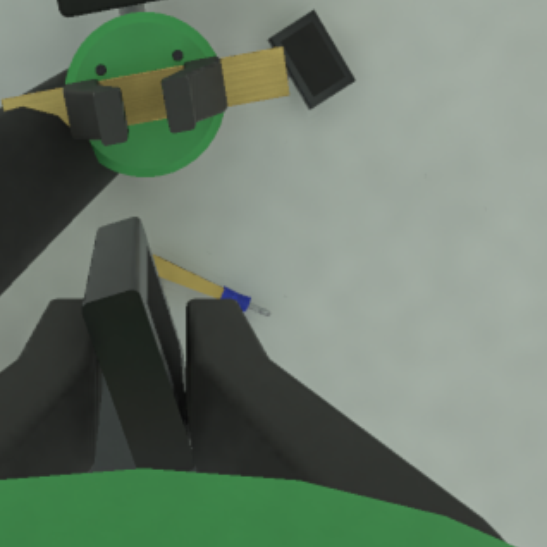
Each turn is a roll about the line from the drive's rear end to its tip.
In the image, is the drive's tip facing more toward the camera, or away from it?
away
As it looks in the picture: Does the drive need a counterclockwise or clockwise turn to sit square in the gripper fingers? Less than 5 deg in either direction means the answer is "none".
clockwise
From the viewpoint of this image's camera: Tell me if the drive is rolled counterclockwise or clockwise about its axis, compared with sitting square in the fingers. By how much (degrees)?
17 deg counterclockwise
